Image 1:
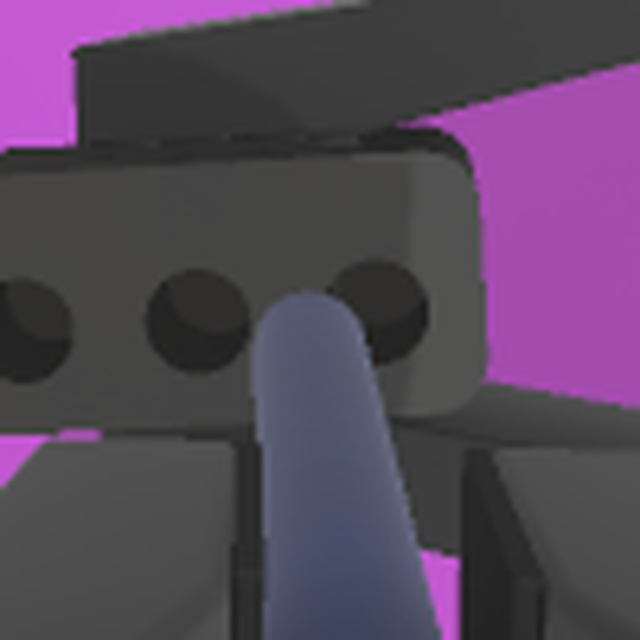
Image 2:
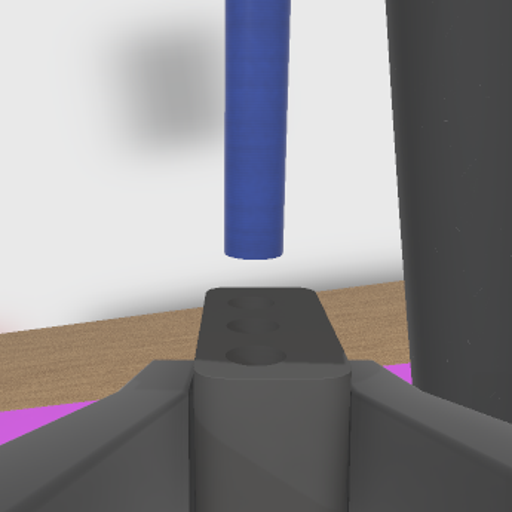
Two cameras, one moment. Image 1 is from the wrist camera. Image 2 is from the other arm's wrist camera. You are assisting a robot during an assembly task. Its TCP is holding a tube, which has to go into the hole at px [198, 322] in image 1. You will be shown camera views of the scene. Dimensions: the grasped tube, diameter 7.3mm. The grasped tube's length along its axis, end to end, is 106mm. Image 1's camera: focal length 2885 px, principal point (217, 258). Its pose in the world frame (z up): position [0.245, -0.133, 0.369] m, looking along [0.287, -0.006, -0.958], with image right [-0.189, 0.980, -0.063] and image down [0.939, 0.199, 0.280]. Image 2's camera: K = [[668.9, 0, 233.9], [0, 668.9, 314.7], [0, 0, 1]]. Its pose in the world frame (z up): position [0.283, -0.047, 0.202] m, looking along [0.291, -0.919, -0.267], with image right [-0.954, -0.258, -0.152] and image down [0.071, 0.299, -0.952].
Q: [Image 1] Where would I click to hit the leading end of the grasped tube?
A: (309, 346)
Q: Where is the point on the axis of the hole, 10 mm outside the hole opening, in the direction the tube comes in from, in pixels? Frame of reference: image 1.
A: (187, 344)
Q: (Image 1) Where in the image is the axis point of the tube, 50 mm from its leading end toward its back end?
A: (329, 500)
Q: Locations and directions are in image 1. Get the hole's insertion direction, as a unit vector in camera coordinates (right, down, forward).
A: [0.07, -0.13, 0.99]
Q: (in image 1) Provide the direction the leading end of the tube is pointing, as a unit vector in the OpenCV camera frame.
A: [0.01, -0.12, 0.99]
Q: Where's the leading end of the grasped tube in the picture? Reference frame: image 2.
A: (253, 252)
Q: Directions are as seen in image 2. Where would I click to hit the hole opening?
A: (253, 325)
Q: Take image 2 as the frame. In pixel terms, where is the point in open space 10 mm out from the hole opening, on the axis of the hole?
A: (253, 256)
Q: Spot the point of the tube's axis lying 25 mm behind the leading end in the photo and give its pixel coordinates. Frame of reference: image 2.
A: (257, 35)
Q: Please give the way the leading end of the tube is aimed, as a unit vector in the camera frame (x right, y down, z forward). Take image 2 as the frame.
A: [-0.01, 0.94, 0.33]
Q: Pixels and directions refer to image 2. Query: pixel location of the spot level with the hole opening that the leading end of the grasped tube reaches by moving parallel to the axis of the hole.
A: (252, 344)
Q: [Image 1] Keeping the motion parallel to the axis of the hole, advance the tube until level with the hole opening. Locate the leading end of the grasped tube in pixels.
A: (315, 319)
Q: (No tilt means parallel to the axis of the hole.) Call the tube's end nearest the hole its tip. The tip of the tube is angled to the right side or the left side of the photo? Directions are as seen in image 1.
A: It is angled to the left side.
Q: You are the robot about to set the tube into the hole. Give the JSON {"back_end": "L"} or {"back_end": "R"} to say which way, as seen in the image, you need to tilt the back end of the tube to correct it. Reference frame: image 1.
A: {"back_end": "L"}
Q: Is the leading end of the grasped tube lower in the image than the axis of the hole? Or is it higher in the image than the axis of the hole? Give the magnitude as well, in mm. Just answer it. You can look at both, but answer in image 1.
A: 0 mm
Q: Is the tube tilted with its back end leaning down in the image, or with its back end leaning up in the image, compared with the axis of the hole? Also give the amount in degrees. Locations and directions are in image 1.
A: Up, 1°
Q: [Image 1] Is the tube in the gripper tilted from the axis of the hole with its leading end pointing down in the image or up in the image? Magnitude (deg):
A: Down, 1°
